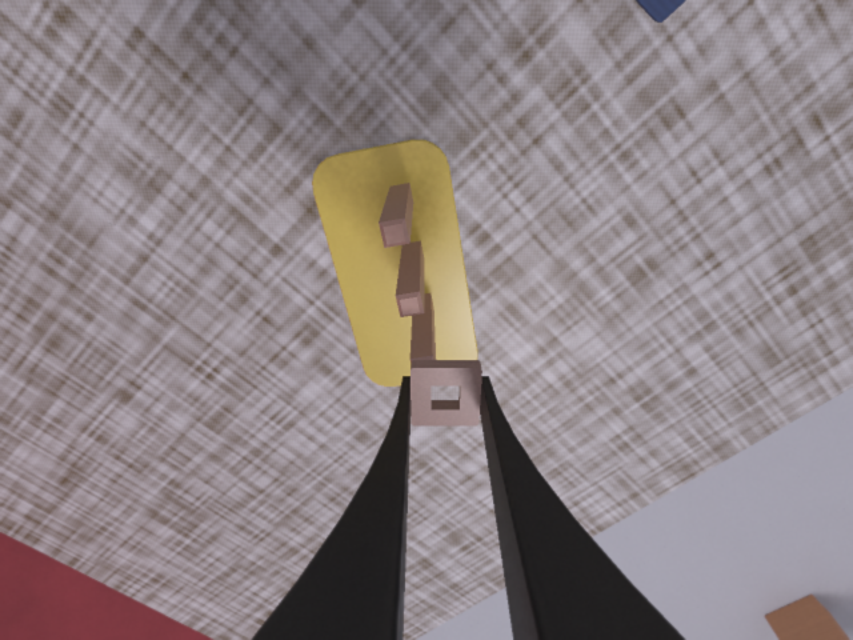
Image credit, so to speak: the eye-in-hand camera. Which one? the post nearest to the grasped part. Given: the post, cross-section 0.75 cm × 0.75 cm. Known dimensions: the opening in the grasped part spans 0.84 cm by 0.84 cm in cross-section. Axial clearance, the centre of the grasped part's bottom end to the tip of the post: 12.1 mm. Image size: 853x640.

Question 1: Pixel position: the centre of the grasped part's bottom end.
(445, 388)

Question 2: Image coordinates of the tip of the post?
(423, 368)

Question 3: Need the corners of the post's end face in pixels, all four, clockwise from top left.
(413, 363), (430, 360), (432, 374), (416, 376)

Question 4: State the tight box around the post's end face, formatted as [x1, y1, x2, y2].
[413, 360, 432, 376]

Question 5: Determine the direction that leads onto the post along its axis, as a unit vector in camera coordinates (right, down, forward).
[0.00, -0.45, 0.89]

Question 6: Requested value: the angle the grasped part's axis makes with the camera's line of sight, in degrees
34.4°

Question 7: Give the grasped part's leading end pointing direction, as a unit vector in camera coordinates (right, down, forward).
[0.00, -0.44, 0.90]

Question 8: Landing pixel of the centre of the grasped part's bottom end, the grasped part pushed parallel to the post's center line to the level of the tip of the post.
(443, 366)

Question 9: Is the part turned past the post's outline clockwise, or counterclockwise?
clockwise

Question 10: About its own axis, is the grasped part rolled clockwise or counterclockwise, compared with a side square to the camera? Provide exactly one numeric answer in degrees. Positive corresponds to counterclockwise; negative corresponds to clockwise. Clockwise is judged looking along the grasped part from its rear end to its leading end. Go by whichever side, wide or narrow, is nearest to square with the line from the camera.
-4.1

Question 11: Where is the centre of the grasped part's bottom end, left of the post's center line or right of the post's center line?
Right

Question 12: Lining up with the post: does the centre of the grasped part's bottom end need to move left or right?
Left

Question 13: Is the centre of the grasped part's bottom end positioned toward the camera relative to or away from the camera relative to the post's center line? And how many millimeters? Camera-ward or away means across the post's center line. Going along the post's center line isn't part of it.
Toward, 0.6 mm
